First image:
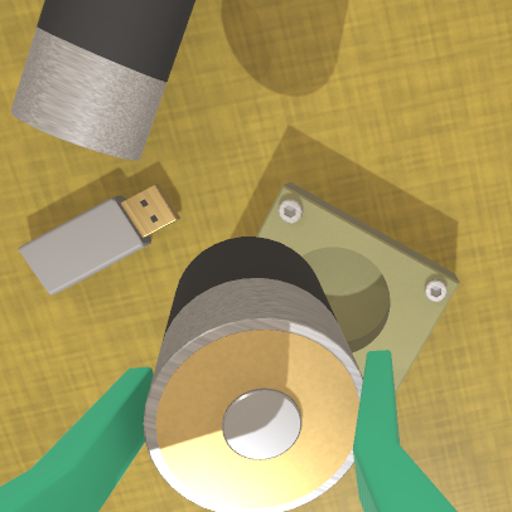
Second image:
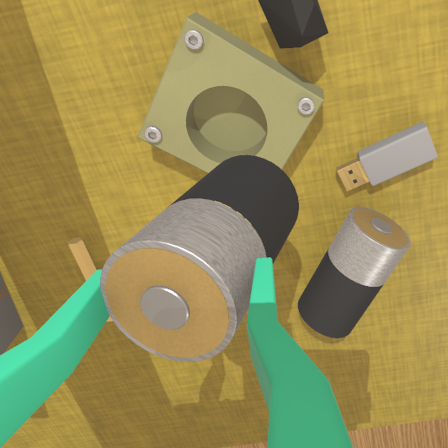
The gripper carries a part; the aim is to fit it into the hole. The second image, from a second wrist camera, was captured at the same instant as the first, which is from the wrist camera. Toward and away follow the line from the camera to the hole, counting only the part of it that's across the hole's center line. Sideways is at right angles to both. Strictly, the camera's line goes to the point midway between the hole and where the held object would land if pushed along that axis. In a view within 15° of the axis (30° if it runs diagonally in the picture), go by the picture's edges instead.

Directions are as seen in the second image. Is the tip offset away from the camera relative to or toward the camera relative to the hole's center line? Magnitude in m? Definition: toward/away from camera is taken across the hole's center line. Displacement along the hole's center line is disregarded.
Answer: Away, 0.0040 m
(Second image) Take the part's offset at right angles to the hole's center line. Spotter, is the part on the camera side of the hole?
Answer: No
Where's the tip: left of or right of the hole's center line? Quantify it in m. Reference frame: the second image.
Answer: Right, 0.0171 m
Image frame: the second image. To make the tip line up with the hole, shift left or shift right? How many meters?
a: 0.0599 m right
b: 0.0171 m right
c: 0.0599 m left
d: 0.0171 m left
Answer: d
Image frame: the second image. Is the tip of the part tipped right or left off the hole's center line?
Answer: Right
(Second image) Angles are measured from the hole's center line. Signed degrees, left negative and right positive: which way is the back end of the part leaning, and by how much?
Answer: -13°
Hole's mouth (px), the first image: (334, 302)
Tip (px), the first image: (251, 306)
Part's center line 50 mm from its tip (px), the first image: (259, 393)
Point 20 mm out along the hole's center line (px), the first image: (328, 317)
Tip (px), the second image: (252, 201)
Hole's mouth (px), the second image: (226, 127)
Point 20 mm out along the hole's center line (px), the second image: (219, 144)
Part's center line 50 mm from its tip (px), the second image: (187, 280)
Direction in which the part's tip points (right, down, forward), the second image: [0.20, -0.45, 0.87]
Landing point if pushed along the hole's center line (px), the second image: (263, 149)
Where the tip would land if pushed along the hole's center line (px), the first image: (283, 271)
